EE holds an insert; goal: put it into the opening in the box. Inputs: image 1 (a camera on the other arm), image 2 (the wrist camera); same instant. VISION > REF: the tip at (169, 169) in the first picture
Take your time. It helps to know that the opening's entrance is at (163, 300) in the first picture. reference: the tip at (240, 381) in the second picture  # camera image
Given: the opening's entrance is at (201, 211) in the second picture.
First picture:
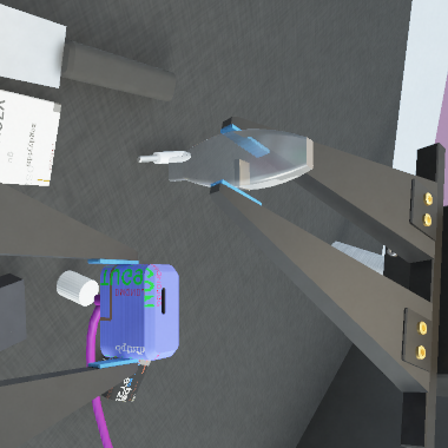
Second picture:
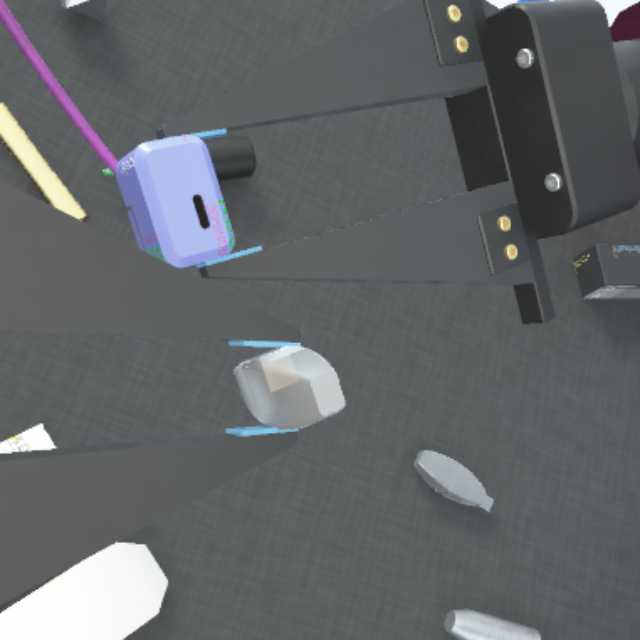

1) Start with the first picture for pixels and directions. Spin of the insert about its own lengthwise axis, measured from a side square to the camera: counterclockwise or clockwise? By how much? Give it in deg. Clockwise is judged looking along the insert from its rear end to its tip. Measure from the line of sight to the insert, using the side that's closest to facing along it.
Clockwise, 13°
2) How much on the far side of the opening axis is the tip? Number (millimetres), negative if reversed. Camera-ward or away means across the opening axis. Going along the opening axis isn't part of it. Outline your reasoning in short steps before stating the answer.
The first picture: tip at (169, 169), opening at (163, 300)
The second picture: tip at (240, 381), opening at (201, 211)
Let g be the gap along the axis, d the offset away from the first picture's camera, and s the offset downward in the first picture
s ≈ -33.9 mm
In the first picture it looks 0.9 mm out along the axis: 0.84 g + 0.54 d + 0.08 s = 0.9
In the second picture it looks -6.9 mm out along the axis: 0.35 g - 0.94 d + 0.03 s = -6.9
Solving: g = 0.2 mm, d = 6.3 mm
Final answer: 6.3
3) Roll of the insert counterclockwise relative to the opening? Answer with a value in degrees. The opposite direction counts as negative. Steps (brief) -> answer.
Across its tip, its midline runs from (169, 157) to (170, 181)
Matched to the opening, that would run from (169, 157) to (169, 181)
So it's rolled about 1° counterclockwise
Final answer: 1
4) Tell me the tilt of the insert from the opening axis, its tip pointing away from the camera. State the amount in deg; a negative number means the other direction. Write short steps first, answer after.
Tip at (169, 169)
30 mm back along its center line: (277, 157)
If it were straight, that would be at (277, 157)
The difference has a component of 0.0 px away from the camera
At about 1.6 px/mm, that's 0.0 / 1.6 = 0.0 mm
Its rear end leans asin(0.0 / 30) = 0° that way
Final answer: 0
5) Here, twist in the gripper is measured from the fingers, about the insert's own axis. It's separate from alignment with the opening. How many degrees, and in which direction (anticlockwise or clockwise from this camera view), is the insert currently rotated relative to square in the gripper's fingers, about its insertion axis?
21°, anticlockwise
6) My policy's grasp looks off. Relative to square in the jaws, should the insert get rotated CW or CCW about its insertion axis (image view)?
CW
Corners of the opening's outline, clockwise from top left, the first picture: (161, 288), (165, 288), (165, 313), (161, 313)
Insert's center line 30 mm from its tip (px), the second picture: (306, 390)
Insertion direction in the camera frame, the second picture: [-0.55, 0.00, 0.83]
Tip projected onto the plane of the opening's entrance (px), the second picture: (240, 381)
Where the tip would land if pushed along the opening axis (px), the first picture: (169, 169)
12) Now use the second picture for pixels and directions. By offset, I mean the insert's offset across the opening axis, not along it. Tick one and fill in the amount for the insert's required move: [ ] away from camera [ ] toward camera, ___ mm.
Toward camera, 3.3 mm
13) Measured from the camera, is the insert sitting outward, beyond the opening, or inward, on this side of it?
Outward
